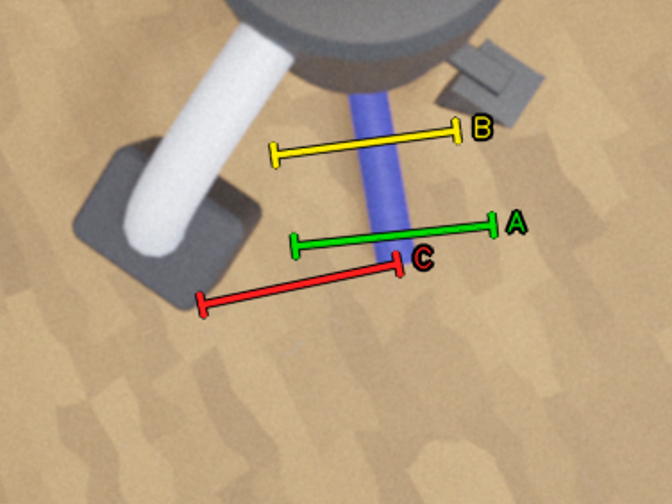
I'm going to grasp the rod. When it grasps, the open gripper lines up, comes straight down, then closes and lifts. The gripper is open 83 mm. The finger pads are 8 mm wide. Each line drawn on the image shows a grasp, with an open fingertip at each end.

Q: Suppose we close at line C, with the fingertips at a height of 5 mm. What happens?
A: A finger hits the rod on the way in.
